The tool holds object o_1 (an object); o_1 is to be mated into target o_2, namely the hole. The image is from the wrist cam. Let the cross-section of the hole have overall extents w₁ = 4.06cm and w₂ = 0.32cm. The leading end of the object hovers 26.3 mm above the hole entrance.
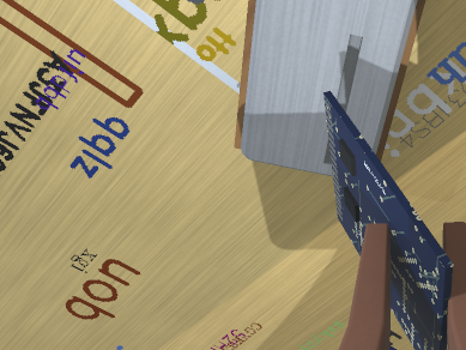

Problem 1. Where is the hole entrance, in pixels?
(341, 104)
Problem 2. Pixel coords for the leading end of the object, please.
(334, 159)
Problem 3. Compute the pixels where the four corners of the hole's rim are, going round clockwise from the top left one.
(350, 34), (362, 37), (334, 165), (323, 163)
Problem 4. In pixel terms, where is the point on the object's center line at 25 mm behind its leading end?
(378, 229)
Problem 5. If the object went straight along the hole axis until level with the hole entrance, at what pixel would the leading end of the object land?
(342, 102)
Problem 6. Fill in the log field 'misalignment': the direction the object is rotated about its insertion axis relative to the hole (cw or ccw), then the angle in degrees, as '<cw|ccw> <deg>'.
ccw 16
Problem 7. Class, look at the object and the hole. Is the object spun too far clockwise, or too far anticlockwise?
anticlockwise
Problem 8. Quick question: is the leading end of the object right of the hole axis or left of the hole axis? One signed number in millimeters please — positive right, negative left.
0.0
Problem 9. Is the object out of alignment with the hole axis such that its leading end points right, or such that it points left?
Left
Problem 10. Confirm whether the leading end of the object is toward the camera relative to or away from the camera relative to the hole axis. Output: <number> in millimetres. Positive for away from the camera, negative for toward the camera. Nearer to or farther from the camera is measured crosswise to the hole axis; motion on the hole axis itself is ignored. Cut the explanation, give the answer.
-0.7
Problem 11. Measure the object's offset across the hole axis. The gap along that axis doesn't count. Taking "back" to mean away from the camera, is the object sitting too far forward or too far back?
too far forward
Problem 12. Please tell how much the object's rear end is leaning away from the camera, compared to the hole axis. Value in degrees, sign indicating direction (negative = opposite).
0
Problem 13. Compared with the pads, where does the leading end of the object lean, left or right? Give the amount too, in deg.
26° left
